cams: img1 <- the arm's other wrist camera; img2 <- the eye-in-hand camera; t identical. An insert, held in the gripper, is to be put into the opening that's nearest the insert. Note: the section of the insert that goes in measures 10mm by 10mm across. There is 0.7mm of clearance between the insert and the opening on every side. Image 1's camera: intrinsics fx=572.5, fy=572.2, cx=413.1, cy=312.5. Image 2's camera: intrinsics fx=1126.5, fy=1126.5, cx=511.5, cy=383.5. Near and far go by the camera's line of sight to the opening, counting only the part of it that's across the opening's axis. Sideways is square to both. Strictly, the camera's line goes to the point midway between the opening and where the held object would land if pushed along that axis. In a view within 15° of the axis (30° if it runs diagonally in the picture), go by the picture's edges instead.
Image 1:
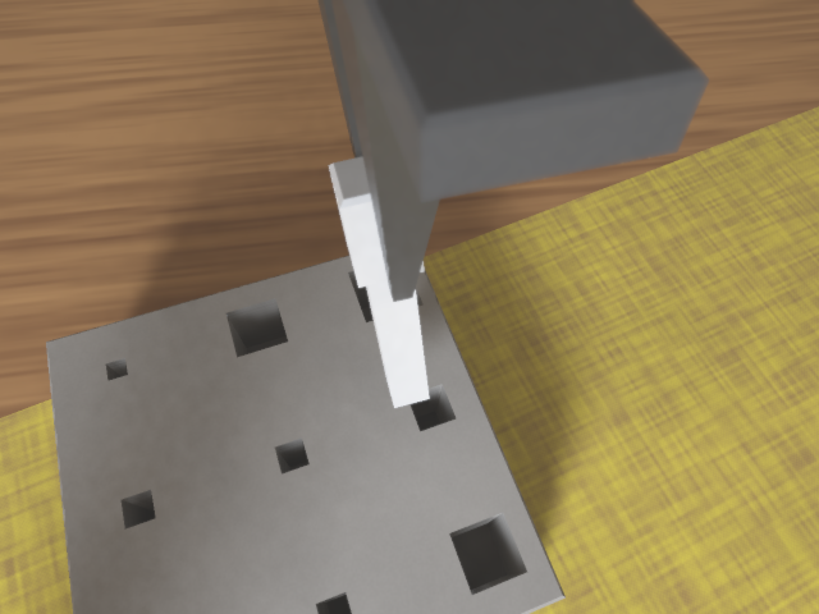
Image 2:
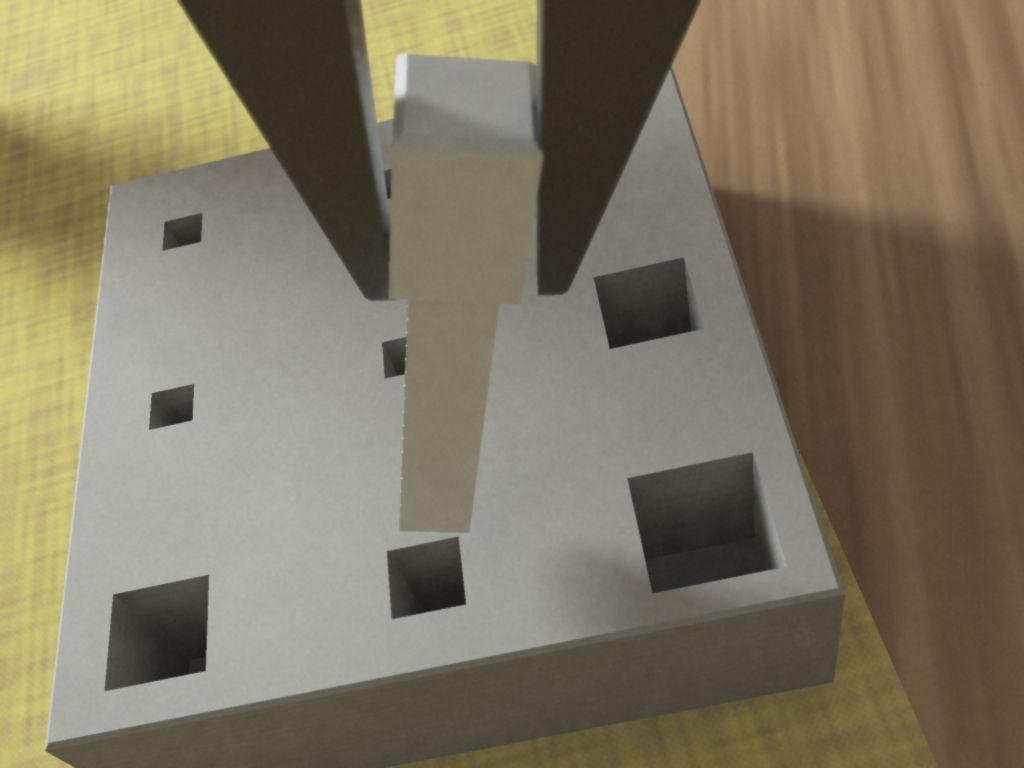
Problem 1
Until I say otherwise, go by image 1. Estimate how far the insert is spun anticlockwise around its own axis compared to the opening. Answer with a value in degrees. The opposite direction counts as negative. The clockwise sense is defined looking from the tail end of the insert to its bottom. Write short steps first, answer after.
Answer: Across its bottom, its midline runs from [392, 393] to [423, 385]
Matched to the opening, that would run from [392, 395] to [422, 384]
So it's rolled about 5° clockwise
Answer: -5
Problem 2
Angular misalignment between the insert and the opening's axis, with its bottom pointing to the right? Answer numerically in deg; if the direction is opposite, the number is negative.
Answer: 10
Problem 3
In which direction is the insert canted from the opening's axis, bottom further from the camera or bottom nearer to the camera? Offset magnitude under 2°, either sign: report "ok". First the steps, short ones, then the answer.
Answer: Bottom at [407, 389]
30 mm back along its center line: [395, 321]
If it were straight, that would be at [411, 349]
The difference has a component of 27.0 px further from the camera
At about 3.84 px/mm, that's 27.0 / 3.84 = 7.0 mm
Its tail end leans asin(7.0 / 30) = 13° that way, so its bottom points nearer to the camera
Answer: Nearer
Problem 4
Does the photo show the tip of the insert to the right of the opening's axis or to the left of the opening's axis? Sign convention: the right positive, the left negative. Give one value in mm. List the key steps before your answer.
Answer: Bottom at [407, 389], opening at [431, 407]
Gap along the axis ≈ 10.0 mm
Pushed straight in, it lands at [406, 400]
Its miss has a component of 25.6 px to the left
Scale that way ≈ 3.37 px/mm
Offset = 25.6 / 3.37 = 7.6 mm
Answer: -7.6
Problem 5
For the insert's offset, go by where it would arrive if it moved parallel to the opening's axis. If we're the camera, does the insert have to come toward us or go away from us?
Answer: toward us
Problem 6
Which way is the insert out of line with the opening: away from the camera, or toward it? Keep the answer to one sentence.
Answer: It is out of line away from the camera.
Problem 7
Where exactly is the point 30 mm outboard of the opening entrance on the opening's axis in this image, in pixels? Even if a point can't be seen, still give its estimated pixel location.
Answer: [439, 372]
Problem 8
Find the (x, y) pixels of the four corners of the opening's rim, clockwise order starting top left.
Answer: [406, 396], [442, 384], [456, 418], [420, 431]
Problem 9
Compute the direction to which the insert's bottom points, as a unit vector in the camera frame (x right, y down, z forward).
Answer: [0.09, 0.65, 0.75]
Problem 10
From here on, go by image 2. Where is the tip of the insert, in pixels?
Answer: [434, 504]
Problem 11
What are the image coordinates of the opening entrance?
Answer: [425, 577]
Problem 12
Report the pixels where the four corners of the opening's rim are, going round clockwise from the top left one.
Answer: [386, 551], [458, 536], [466, 604], [391, 619]
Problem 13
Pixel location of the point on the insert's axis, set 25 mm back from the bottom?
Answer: [443, 399]
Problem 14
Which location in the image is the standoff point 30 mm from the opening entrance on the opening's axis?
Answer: [367, 479]
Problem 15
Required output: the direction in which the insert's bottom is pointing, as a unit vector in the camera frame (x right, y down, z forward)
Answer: [-0.10, 0.62, 0.78]
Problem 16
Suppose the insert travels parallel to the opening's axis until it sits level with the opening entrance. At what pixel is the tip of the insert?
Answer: [450, 534]
